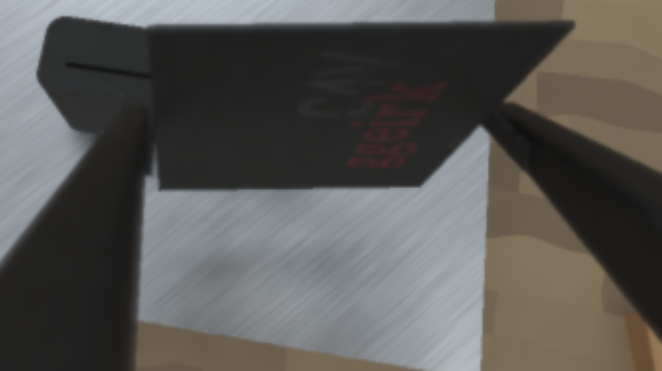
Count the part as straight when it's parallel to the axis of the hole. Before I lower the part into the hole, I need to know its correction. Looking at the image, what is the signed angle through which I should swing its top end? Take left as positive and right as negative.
3°
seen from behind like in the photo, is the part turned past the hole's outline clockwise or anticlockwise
anticlockwise
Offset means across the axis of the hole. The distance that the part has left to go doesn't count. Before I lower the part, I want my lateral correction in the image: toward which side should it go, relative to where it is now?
The left.
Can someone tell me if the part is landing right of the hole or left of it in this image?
It's landing right of it.
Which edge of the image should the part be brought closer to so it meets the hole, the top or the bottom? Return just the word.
top
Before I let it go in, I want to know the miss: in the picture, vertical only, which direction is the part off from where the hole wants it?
Down
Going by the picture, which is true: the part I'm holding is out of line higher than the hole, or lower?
lower
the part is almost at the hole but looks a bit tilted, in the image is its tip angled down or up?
its tip is angled down.
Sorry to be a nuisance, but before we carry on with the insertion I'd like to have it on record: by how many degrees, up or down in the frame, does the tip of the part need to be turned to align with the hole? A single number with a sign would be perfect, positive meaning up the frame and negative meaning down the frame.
+4°
